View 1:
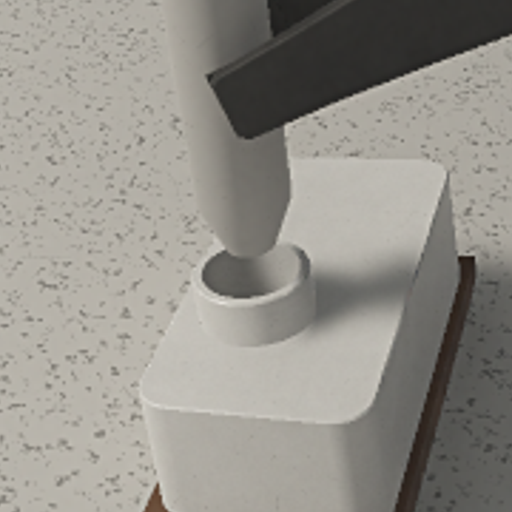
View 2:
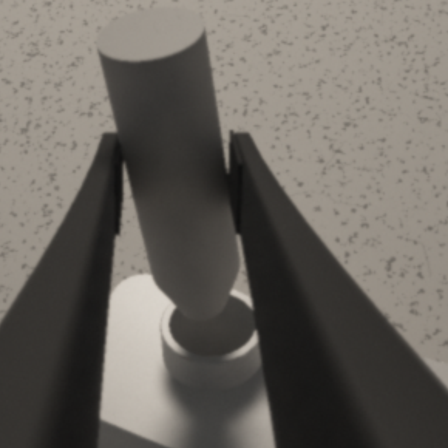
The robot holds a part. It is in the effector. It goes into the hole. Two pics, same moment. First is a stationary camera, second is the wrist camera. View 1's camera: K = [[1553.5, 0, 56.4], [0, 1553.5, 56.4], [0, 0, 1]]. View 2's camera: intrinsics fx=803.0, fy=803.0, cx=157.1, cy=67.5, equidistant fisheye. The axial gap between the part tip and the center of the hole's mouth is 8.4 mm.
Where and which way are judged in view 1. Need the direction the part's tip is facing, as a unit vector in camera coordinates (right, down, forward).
[0.18, 0.85, 0.50]
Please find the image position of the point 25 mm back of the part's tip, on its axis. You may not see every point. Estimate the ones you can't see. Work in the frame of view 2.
[187, 226]
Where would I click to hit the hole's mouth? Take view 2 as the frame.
[212, 323]
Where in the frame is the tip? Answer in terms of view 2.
[202, 302]
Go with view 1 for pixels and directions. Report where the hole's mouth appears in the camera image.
[250, 269]
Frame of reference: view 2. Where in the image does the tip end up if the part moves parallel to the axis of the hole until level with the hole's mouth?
[203, 325]
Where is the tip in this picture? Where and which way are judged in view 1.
[250, 241]
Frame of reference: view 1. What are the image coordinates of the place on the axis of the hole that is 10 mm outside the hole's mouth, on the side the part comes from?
[243, 230]
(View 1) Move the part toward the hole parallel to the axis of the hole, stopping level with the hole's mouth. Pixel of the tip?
[255, 274]
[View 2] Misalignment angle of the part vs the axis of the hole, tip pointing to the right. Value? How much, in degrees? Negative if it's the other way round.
6.0
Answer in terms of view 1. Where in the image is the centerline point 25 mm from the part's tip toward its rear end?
[235, 145]
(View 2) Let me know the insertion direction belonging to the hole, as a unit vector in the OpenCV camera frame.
[0.06, 0.86, 0.50]
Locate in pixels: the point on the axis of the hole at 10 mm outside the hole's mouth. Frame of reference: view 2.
[211, 295]
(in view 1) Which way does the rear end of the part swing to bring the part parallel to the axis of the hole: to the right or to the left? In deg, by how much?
0.9 deg left
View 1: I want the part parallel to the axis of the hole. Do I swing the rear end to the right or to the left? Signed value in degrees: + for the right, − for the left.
-0.9
